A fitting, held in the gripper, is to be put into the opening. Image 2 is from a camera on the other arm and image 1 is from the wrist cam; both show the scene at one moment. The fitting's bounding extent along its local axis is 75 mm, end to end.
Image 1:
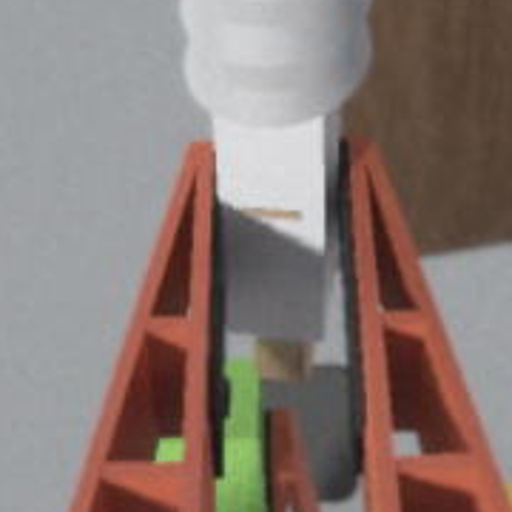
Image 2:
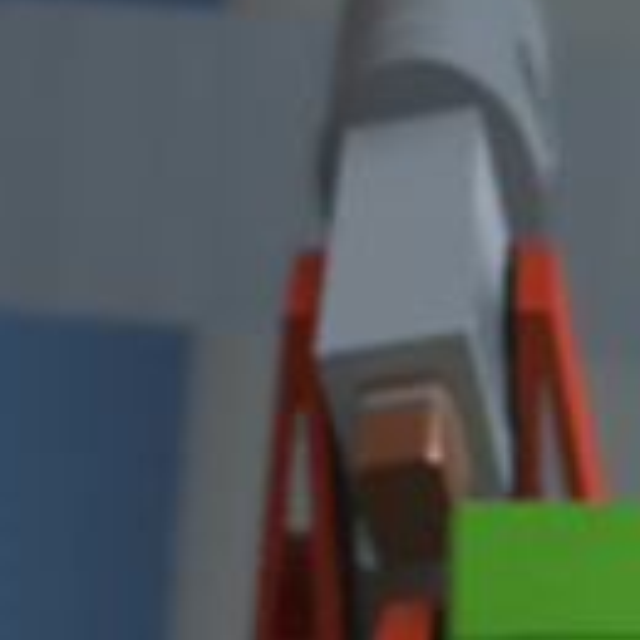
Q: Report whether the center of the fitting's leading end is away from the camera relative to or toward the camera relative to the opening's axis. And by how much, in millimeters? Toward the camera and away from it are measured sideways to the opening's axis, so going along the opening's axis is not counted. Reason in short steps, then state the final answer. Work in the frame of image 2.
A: Tip at (407, 514), opening at (566, 585)
Gap along the axis ≈ 6.5 mm
Pushed straight in, it lands at (404, 588)
Its miss has a component of 5.1 px away from the camera
Scale that way ≈ 9.38 px/mm
Offset = 5.1 / 9.38 = 0.5 mm
=> 0.5 mm away
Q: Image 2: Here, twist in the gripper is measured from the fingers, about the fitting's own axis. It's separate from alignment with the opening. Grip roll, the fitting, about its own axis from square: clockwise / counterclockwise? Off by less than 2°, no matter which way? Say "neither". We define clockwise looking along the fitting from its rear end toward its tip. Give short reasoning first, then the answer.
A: Across its tip, its midline runs from (361, 521) to (453, 508)
Square in the fingers, that would run from (360, 515) to (454, 514)
So it's rolled about 9° clockwise
=> Clockwise
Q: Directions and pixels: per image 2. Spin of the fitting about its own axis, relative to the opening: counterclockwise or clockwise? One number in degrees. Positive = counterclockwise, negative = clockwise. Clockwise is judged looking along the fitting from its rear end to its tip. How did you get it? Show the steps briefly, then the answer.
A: Across its tip, its midline runs from (361, 521) to (453, 508)
Matched to the opening, that would run from (360, 515) to (454, 514)
So it's rolled about 9° clockwise
=> -9
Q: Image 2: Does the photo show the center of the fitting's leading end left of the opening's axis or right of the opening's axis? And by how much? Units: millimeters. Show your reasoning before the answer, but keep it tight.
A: Tip at (407, 514), opening at (566, 585)
Gap along the axis ≈ 6.5 mm
Pushed straight in, it lands at (404, 588)
Its miss has a component of 162.0 px left
Scale that way ≈ 14.9 px/mm
Offset = 162.0 / 14.9 = 10.9 mm
=> 10.9 mm left
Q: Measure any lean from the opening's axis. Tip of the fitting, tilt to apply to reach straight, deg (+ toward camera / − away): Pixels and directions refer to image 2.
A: -12°
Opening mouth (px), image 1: (200, 398)
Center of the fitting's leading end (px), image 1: (286, 353)
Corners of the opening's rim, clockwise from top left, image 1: (173, 375), (230, 374), (229, 421), (169, 422)
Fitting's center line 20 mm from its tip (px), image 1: (283, 228)
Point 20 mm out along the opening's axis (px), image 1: (191, 259)
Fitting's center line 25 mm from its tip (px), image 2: (421, 316)
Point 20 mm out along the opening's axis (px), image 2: (564, 371)
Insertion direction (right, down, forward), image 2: [0.01, 0.81, -0.59]
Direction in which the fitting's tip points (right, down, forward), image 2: [0.02, 0.67, -0.74]
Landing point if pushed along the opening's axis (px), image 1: (288, 396)
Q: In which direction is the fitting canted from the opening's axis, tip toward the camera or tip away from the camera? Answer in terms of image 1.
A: Away
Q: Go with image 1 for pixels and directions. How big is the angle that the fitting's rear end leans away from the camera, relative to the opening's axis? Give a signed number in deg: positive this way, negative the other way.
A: -12
